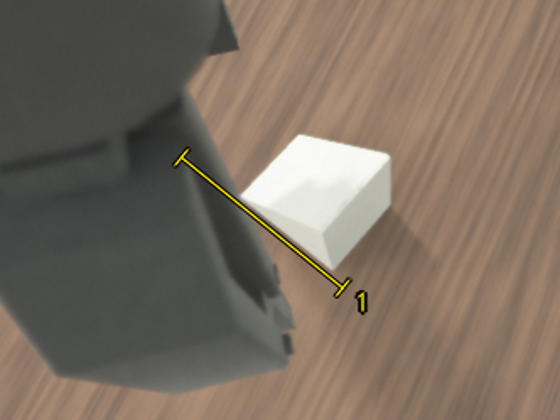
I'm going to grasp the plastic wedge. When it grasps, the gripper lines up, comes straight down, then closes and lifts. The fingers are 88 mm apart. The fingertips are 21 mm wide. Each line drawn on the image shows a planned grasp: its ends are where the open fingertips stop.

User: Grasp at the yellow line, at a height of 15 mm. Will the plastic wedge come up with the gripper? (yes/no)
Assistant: no
